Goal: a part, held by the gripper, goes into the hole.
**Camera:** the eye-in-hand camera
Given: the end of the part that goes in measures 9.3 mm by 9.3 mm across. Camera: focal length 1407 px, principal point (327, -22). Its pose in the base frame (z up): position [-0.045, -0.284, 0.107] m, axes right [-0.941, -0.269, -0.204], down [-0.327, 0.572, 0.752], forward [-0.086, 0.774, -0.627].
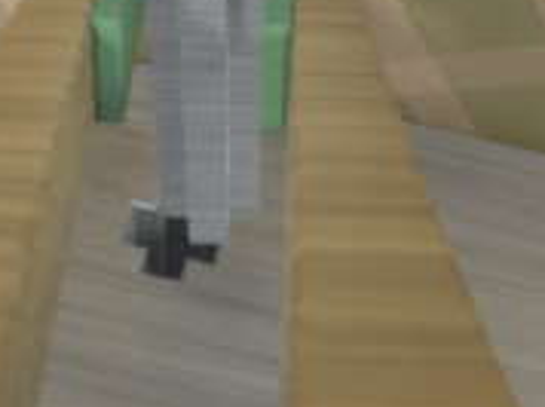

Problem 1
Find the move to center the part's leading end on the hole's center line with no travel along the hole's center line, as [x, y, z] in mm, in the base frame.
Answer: [4.1, 0.8, -1.1]
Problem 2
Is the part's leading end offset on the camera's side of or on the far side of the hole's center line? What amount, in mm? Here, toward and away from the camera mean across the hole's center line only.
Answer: 2.1 mm to the camera's side
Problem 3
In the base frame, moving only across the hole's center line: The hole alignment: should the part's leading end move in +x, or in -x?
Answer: +x
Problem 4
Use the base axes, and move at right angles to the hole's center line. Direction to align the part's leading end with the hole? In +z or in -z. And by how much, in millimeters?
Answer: 1.1 mm -z
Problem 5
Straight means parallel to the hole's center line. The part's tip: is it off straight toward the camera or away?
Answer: Away, by 2°.
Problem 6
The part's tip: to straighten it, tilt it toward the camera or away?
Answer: Toward, by 2°.
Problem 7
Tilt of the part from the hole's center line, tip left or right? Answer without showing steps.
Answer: right
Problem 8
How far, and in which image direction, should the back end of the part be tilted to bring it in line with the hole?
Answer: 2° to the right
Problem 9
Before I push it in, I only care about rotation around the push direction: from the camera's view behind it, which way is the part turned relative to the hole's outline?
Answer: Counterclockwise
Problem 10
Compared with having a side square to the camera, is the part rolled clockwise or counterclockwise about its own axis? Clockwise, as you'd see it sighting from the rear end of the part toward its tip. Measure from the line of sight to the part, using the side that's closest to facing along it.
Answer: clockwise
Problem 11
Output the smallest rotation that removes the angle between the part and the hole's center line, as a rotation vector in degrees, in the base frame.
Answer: [2, 0, -2]
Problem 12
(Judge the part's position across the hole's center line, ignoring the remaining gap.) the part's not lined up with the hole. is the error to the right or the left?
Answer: to the right
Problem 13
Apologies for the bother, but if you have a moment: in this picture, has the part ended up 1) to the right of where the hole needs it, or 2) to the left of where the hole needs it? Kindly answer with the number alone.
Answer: 1
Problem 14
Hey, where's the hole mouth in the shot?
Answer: (173, 232)
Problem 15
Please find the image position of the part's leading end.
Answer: (211, 200)
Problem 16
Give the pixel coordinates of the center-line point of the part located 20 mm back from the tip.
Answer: (208, 92)
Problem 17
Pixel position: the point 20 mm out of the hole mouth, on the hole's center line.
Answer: (173, 130)
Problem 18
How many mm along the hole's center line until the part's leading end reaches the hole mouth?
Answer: 10.4 mm
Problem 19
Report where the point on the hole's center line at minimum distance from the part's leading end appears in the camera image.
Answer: (173, 181)
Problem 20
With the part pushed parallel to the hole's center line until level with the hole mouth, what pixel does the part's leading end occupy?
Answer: (208, 250)
